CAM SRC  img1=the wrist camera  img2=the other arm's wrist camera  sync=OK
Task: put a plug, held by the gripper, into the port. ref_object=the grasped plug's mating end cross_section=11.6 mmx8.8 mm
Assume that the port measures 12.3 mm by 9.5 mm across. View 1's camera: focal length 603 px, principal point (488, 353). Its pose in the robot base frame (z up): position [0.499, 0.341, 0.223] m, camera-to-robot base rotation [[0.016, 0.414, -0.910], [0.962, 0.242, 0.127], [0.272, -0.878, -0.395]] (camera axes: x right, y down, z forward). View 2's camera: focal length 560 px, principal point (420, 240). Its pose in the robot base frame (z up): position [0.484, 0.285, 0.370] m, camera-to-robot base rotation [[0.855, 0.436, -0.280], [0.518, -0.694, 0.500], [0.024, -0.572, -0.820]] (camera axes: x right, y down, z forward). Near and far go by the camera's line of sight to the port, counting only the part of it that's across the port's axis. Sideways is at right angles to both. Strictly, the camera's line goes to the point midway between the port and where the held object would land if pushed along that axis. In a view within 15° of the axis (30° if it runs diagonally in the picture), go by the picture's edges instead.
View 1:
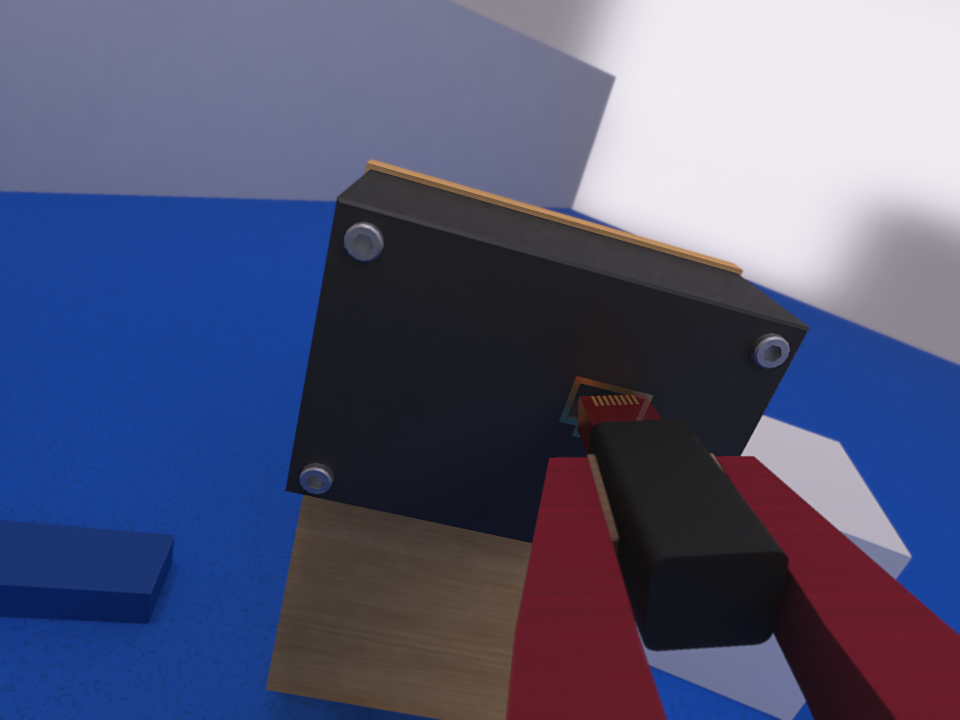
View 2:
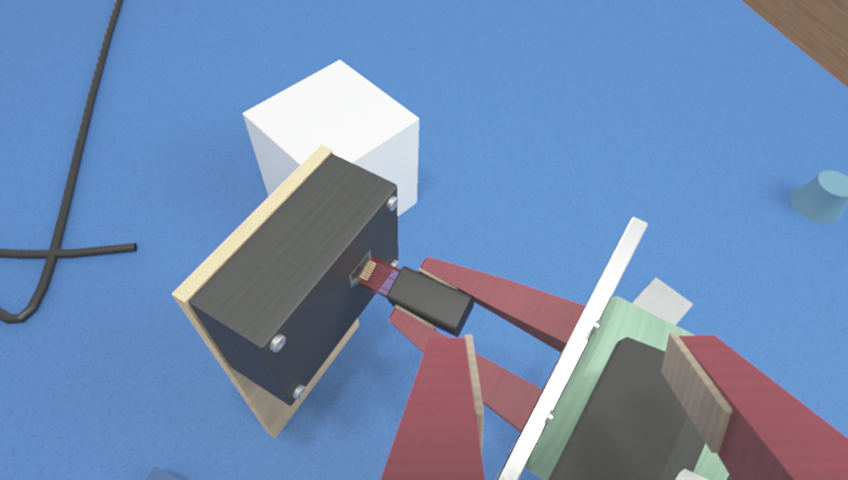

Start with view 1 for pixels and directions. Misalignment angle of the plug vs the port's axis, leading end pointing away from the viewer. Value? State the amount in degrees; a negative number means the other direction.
1

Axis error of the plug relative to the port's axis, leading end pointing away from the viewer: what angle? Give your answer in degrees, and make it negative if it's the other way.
1

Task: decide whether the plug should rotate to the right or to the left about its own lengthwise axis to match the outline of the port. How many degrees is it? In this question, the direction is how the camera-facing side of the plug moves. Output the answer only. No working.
16° right

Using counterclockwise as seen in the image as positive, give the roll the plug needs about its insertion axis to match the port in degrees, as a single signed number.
-16

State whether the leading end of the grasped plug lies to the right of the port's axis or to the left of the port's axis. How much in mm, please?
0.6 mm right

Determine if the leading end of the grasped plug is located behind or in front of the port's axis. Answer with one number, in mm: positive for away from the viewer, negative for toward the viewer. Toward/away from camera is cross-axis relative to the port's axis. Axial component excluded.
-0.6

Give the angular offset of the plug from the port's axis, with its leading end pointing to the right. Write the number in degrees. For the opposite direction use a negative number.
-4

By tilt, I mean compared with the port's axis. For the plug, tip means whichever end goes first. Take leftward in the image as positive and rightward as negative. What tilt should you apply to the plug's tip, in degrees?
-4°
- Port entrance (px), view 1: (605, 408)
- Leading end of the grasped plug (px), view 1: (610, 411)
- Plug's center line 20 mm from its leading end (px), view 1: (644, 475)
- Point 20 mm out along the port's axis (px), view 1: (631, 474)
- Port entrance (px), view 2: (360, 269)
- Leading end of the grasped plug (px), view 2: (365, 270)
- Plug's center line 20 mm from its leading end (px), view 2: (408, 290)
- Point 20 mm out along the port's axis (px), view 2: (402, 292)
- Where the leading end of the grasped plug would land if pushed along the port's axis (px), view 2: (360, 268)
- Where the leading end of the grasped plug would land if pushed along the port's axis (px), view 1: (607, 404)
